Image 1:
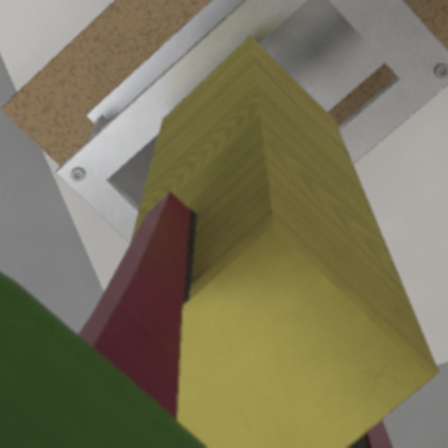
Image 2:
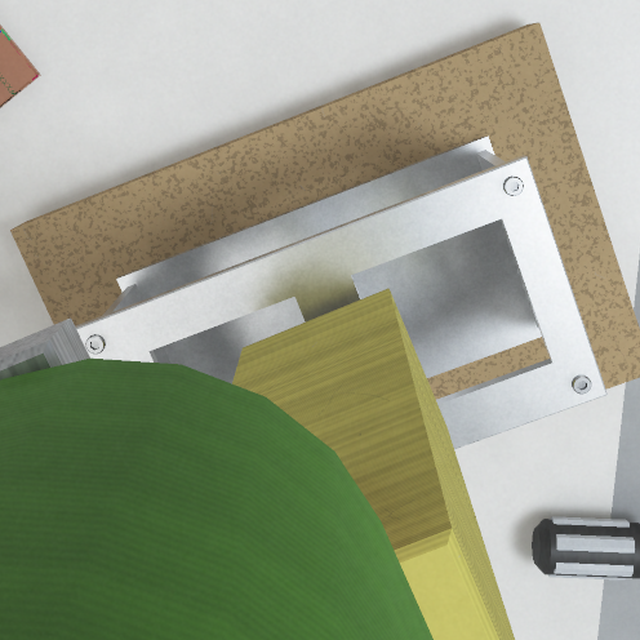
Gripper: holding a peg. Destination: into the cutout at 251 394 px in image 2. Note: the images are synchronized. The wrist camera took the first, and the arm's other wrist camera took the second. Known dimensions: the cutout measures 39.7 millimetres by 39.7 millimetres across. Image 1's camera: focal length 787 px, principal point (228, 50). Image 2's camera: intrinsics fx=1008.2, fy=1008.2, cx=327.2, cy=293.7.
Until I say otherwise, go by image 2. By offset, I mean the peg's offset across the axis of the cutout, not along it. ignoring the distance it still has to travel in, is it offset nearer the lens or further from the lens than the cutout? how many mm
nearer the lens, 6.1 mm
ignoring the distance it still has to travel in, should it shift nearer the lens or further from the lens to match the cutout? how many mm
further from the lens, 6.1 mm
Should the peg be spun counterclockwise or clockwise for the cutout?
Clockwise
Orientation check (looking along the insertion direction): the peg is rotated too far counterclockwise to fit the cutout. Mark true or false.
True
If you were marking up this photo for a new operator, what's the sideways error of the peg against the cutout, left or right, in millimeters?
Right, 23.6 mm
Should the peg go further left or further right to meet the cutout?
left
